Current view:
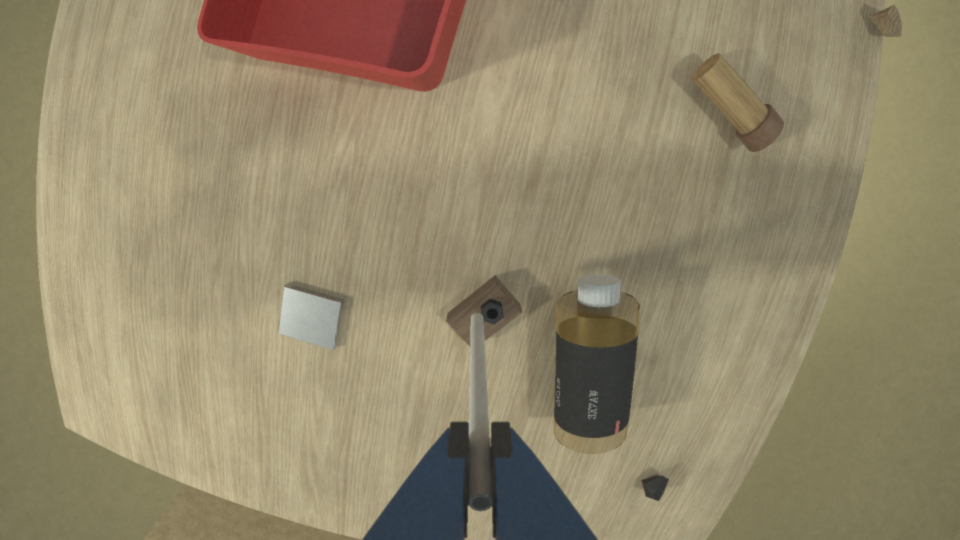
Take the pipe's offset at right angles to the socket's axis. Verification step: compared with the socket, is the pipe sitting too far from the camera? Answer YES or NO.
NO
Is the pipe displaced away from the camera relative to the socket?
No
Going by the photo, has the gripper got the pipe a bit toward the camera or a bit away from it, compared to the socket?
A bit toward the camera, 7.1 mm.
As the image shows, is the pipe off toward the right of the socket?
No
